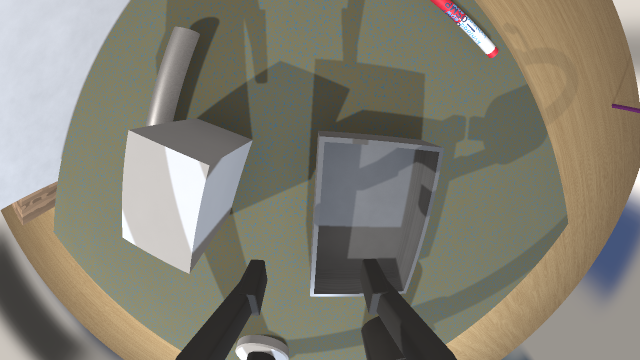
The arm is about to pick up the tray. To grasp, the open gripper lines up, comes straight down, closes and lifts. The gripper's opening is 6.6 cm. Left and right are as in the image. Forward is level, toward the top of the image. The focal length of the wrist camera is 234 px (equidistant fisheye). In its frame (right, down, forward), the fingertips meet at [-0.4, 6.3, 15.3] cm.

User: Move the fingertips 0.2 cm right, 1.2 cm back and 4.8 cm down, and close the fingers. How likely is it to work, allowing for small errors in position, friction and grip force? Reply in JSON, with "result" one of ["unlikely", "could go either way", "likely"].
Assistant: {"result": "could go either way"}

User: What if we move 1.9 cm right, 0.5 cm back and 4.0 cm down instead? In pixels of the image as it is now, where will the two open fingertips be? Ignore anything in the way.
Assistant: [296, 246] and [373, 244]

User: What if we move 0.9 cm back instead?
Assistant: [267, 279] and [359, 278]
